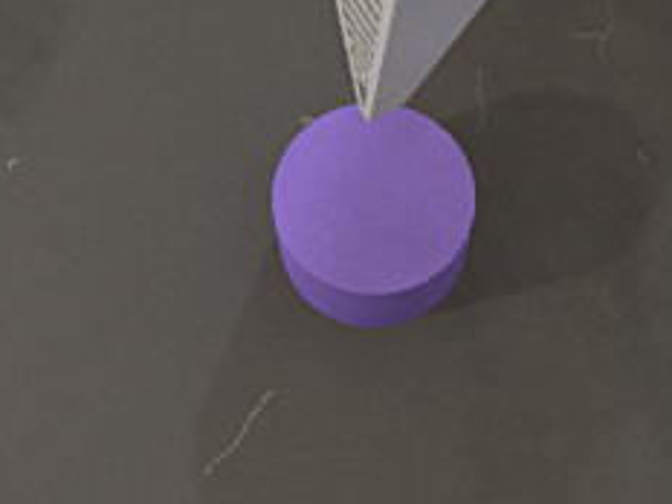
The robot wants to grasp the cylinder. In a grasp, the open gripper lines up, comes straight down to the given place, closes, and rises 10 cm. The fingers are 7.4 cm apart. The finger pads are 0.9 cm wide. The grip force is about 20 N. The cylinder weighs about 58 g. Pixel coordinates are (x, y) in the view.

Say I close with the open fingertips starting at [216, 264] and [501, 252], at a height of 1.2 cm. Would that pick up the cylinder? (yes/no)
yes
